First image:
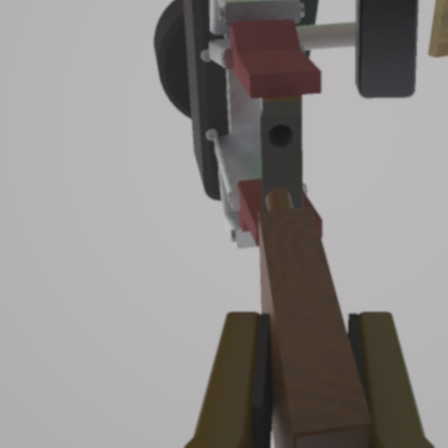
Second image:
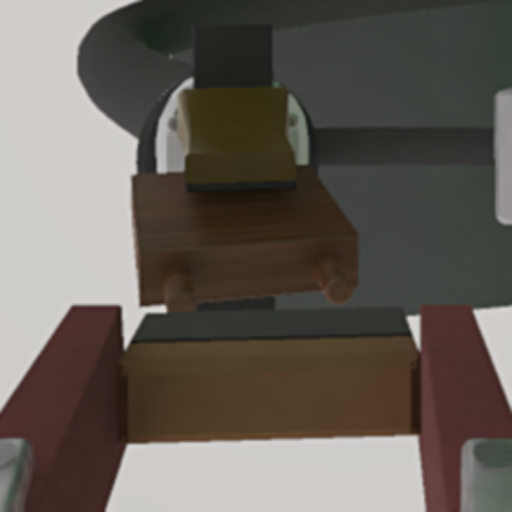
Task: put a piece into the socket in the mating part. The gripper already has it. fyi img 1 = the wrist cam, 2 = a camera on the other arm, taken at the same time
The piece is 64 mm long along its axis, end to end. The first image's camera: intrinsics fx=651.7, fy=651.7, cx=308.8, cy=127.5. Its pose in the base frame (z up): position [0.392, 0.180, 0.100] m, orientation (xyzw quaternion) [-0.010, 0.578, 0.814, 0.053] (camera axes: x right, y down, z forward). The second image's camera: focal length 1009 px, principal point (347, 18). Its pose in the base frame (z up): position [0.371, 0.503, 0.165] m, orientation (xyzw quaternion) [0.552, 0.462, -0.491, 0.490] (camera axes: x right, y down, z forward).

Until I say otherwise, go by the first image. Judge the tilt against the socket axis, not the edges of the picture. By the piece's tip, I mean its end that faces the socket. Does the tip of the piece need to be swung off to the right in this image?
Yes.
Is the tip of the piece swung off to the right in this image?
No.
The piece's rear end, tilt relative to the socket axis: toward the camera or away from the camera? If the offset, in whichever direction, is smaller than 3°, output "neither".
Away
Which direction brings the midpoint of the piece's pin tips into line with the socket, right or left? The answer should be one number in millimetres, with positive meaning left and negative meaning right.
0
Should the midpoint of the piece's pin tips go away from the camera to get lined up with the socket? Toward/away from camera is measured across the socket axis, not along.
No
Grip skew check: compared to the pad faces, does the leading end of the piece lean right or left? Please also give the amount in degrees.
9.4° left
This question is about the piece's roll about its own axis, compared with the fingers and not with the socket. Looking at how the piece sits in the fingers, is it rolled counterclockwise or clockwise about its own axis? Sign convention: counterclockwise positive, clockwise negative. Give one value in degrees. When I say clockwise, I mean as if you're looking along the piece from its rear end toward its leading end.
-0.9
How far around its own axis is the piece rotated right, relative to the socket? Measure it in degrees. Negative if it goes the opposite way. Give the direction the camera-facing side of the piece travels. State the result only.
0.0
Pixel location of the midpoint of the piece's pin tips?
(278, 245)
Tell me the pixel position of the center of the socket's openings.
(282, 185)
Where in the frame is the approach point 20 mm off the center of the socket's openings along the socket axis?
(279, 219)
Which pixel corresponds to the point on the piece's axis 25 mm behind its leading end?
(293, 326)
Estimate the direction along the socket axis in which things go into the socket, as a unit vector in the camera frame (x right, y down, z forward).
[0.00, -0.34, 0.94]
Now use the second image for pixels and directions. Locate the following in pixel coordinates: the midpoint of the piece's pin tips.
(262, 298)
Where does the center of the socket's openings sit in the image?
(274, 345)
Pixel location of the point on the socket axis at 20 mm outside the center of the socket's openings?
(278, 309)
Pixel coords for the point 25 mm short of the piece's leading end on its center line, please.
(243, 248)
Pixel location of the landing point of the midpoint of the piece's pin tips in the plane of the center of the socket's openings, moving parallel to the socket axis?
(255, 345)
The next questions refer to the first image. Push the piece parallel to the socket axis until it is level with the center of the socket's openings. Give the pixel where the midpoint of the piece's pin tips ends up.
(282, 195)
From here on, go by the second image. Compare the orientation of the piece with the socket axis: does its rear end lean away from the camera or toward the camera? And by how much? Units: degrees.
7.8° toward
